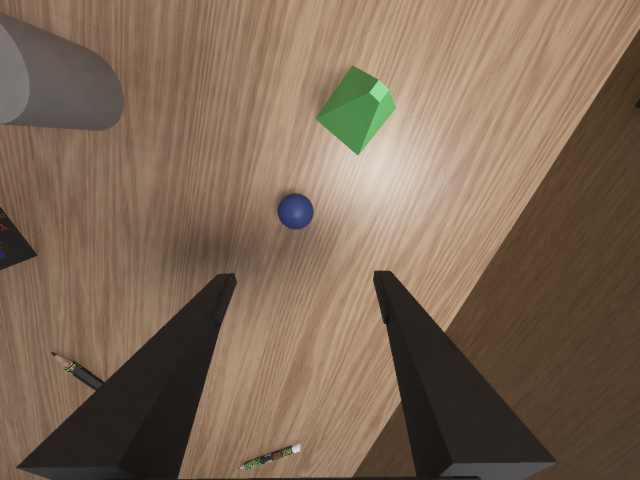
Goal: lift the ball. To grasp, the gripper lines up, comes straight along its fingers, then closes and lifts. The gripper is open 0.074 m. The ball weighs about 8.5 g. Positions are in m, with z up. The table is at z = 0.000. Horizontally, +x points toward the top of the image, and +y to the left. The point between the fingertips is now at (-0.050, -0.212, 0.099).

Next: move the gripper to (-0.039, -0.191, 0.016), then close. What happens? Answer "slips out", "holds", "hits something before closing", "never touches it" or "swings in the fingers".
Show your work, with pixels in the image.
Open fingertips: (241, 215) and (329, 214)
Their height above the table: 0.016 m
Way in: clear.
The fingers overlap it by 0.013 m from their tips.
Width at the pads: 0.029 m
Once gripped, the pads press on it about 10° from head-on.
Weight: about 8.5 g
Center of mass: (295, 211)
The pads can hold that.
Answer: holds

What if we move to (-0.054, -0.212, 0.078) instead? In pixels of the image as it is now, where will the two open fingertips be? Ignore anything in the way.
(247, 266) and (366, 264)

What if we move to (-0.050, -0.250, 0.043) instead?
(311, 239) and (409, 237)

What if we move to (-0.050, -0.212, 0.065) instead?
(252, 251) and (363, 249)

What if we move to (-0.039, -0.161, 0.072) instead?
(166, 240) and (284, 237)

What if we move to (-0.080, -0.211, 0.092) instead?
(245, 314) and (366, 312)

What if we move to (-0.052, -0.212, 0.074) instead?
(248, 260) and (365, 258)

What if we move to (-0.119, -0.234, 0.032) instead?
(294, 306) and (376, 305)

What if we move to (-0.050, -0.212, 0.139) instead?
(201, 330) and (394, 327)
